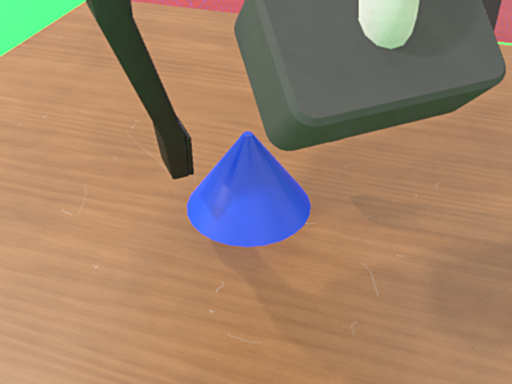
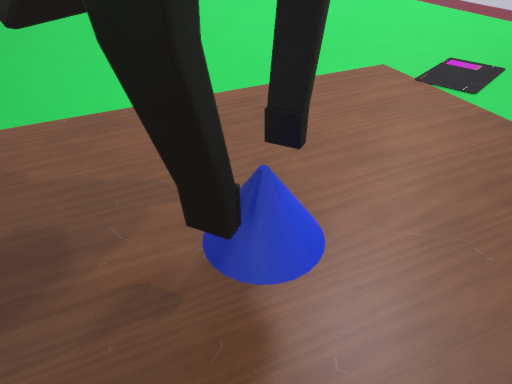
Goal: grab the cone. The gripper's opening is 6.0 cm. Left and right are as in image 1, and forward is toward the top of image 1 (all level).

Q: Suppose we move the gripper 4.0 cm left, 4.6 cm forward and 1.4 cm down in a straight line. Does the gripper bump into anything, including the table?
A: No.
